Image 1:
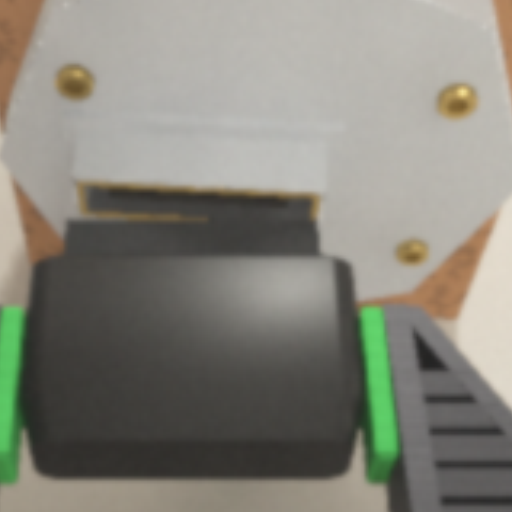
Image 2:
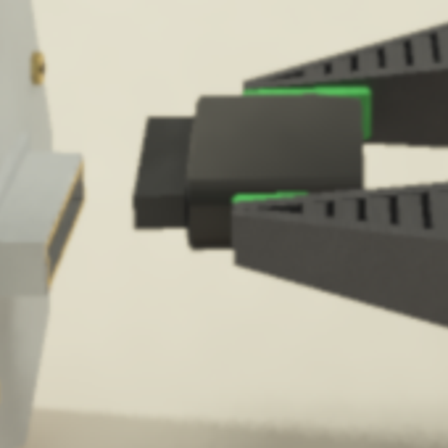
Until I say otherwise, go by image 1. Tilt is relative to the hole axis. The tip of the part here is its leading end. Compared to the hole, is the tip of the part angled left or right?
Left.
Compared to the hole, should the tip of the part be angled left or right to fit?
Right.
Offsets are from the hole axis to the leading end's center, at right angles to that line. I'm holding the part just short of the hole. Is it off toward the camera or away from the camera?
It's off toward the camera.
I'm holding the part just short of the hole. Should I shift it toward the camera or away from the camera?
I should shift it away from the camera.
